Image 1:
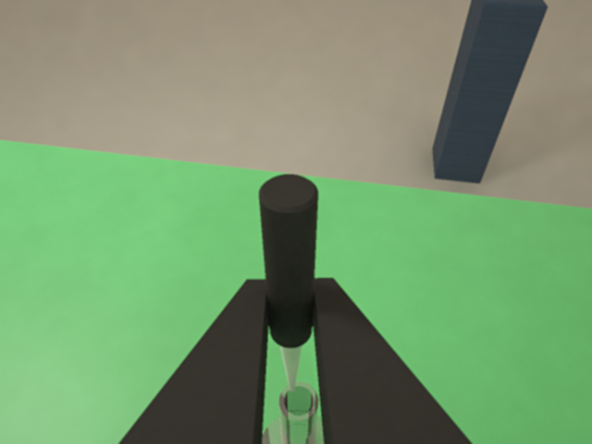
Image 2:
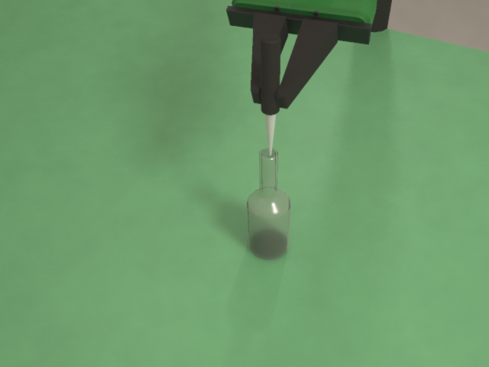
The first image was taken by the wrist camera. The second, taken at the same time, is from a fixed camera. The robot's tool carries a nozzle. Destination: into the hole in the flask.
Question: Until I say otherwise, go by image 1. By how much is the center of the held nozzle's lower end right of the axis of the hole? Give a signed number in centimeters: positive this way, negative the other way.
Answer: -0.29
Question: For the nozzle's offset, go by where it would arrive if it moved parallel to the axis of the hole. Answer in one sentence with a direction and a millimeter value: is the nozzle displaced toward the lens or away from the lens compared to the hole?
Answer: It is displaced 3.8 mm away from the lens.
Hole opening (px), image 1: (298, 400)
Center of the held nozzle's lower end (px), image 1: (291, 390)
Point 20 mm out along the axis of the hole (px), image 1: (298, 378)
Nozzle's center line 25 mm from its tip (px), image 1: (291, 361)
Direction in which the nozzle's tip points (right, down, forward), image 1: [0.00, 0.73, 0.69]
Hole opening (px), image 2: (268, 153)
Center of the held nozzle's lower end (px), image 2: (270, 155)
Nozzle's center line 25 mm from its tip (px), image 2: (270, 132)
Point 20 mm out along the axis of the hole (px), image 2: (268, 135)
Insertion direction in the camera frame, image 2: [0.03, 0.73, 0.68]
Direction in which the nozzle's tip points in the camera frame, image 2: [0.03, 0.73, 0.68]
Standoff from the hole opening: 0.17 cm
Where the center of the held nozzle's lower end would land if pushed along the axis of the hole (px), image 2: (270, 156)
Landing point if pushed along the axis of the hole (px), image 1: (292, 391)
